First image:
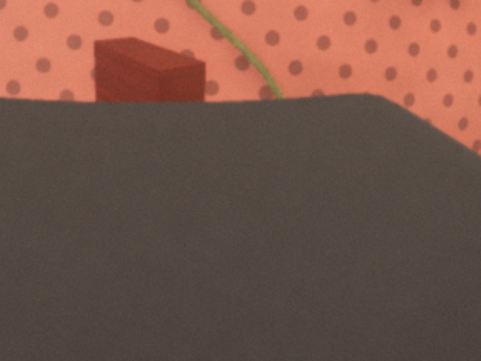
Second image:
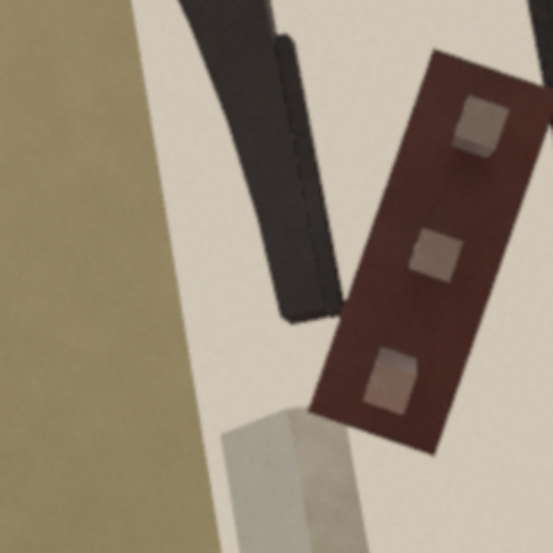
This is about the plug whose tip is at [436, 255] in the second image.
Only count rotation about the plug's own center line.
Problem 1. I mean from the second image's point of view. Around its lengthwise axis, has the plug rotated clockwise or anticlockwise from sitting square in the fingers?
clockwise

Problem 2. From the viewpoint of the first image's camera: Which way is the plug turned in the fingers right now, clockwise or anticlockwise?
anticlockwise

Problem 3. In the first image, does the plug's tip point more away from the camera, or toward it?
away

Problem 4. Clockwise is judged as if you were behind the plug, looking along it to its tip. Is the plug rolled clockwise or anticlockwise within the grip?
anticlockwise

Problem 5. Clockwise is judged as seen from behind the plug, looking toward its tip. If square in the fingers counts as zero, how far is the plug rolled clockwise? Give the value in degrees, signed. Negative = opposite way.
-30
